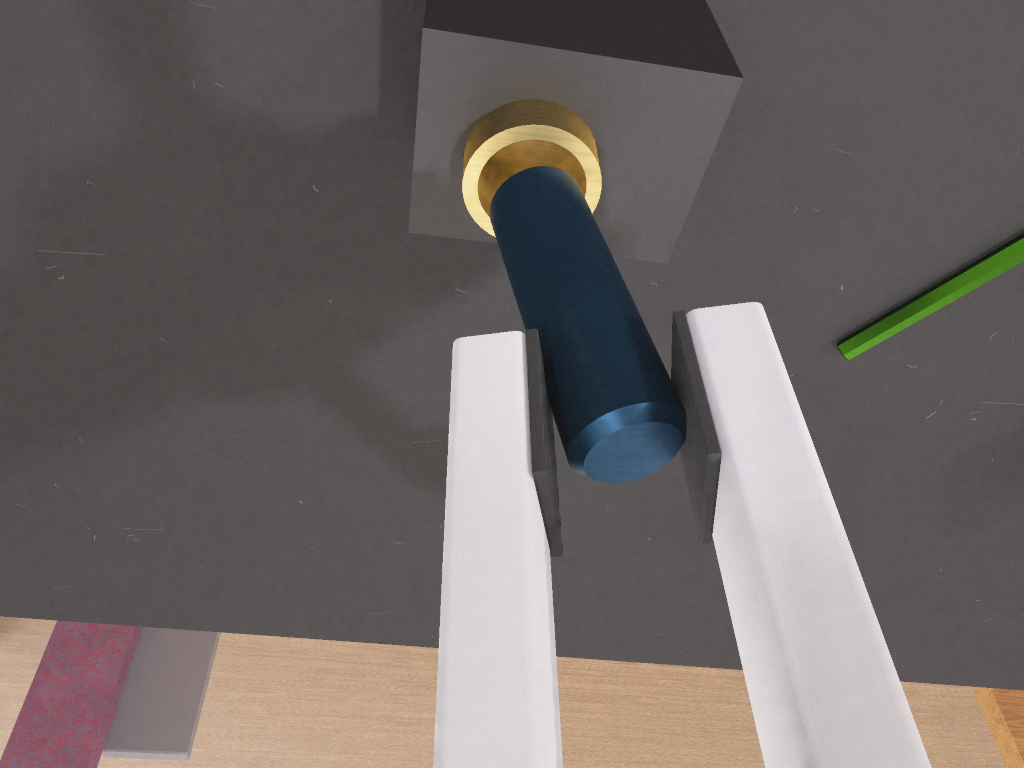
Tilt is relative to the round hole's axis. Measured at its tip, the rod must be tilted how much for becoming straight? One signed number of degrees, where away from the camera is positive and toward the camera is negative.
+2°

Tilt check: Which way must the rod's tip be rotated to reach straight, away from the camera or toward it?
The tip must be rotated 2° away from the camera.

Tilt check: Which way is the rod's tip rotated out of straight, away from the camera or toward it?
The tip is rotated 2° toward the camera.

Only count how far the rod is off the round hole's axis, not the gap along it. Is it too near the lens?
Yes

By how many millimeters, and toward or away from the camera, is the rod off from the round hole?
1 mm toward the camera.

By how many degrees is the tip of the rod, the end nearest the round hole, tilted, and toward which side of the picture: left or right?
11° to the left
